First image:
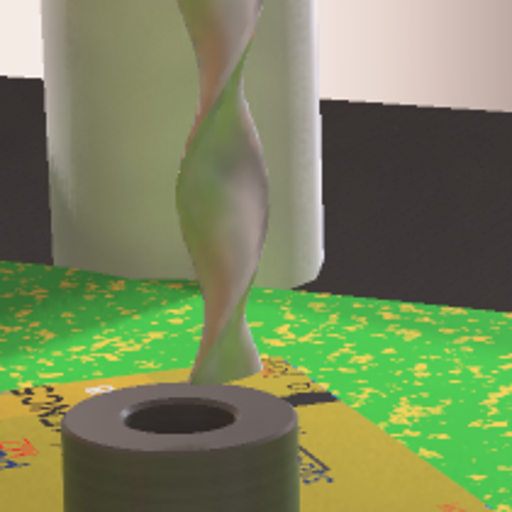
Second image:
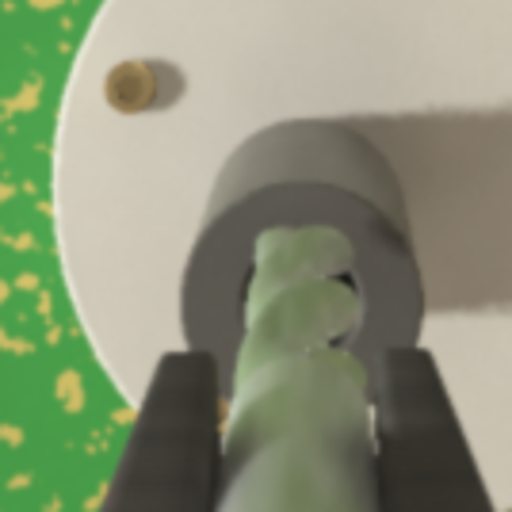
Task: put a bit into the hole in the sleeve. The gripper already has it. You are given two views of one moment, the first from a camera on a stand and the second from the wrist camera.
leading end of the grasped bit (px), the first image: (225,375)
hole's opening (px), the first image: (179,415)
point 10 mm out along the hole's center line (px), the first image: (176,321)
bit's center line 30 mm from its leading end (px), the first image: (220,84)
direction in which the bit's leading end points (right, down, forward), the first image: [0.02, 0.97, 0.24]
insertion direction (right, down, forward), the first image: [0.03, 0.97, 0.23]
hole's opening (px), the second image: (301,304)
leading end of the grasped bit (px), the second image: (304,252)
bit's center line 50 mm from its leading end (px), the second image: (300,383)
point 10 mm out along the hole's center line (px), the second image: (299,329)
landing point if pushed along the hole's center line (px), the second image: (305,241)
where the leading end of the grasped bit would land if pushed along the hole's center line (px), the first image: (226,426)
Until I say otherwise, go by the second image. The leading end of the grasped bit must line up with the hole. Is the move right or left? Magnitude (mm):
0 mm
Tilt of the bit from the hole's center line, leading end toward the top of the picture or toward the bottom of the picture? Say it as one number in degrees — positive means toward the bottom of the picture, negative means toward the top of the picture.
1
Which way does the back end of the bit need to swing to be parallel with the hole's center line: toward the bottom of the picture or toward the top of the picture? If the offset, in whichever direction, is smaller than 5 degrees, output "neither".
neither
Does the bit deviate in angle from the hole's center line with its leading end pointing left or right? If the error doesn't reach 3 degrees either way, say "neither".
neither
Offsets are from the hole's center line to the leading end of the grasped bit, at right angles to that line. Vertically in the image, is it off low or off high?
High
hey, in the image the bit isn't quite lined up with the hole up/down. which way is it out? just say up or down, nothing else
up
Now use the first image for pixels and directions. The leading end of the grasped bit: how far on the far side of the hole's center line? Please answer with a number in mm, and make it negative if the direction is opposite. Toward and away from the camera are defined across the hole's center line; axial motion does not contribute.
-4
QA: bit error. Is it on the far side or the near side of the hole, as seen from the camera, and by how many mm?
Near side, 4 mm
